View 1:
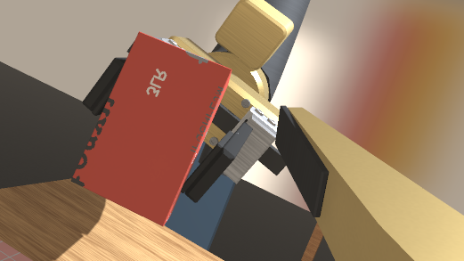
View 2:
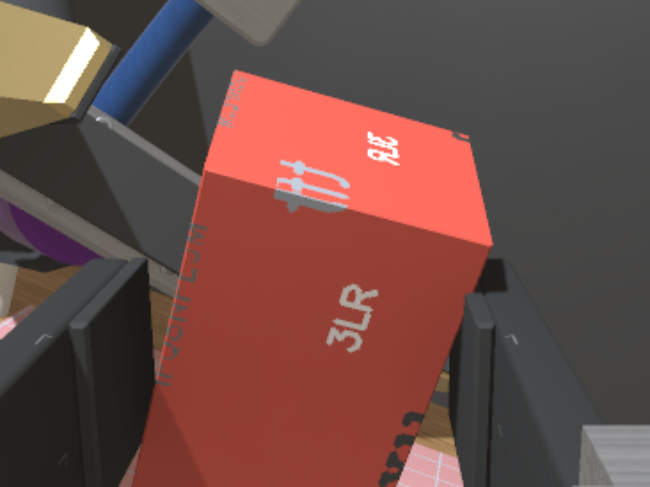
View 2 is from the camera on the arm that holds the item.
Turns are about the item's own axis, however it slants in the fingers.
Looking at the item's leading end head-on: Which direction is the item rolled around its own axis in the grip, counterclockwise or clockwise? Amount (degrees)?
16.4 deg counterclockwise
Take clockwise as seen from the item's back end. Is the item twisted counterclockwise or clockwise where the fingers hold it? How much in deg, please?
16.4 deg clockwise
